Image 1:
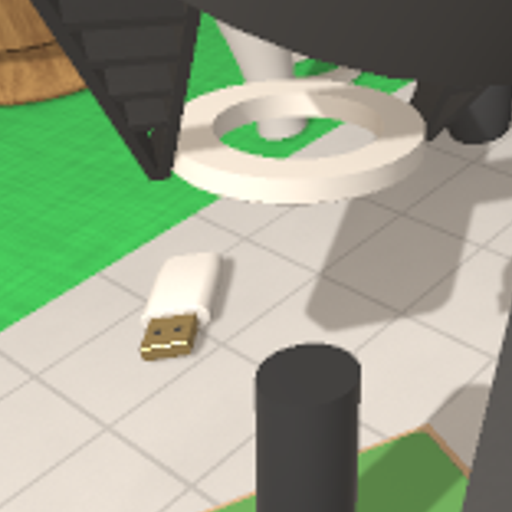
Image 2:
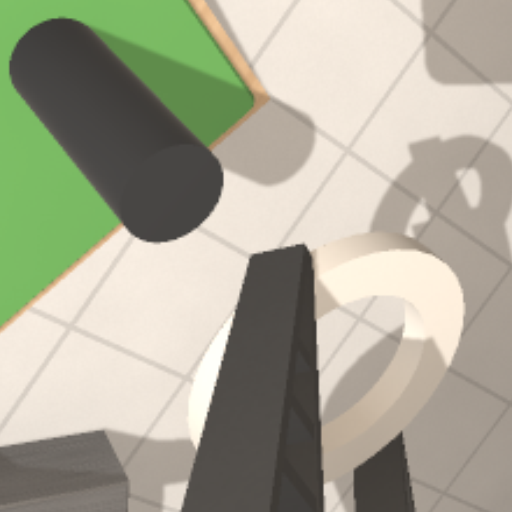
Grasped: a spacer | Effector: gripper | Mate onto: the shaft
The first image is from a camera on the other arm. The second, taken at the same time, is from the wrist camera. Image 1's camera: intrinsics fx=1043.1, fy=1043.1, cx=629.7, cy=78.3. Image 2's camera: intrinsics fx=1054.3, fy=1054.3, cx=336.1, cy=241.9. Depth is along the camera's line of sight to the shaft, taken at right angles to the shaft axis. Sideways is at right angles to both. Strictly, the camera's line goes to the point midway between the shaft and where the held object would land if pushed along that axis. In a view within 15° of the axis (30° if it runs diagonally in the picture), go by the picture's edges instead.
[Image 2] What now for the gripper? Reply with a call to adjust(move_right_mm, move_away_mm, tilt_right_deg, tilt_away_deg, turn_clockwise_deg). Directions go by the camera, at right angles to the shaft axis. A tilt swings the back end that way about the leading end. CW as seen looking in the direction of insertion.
adjust(-0.5, 1.8, 0, 0, 0)
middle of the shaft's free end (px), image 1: [308, 373]
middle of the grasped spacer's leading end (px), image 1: [300, 148]
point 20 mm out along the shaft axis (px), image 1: [310, 275]
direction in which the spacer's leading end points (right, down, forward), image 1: [-0.12, 0.93, 0.34]
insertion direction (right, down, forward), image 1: [-0.12, 0.93, 0.34]
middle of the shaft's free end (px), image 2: [173, 194]
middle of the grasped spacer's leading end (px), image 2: [323, 359]
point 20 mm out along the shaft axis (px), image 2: [235, 265]
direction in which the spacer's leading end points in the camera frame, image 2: [-0.55, -0.54, 0.63]
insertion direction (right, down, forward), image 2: [-0.55, -0.54, 0.63]
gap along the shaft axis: 0.044 m
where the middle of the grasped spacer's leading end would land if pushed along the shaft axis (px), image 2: [169, 186]
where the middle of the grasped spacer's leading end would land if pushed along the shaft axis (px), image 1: [298, 375]
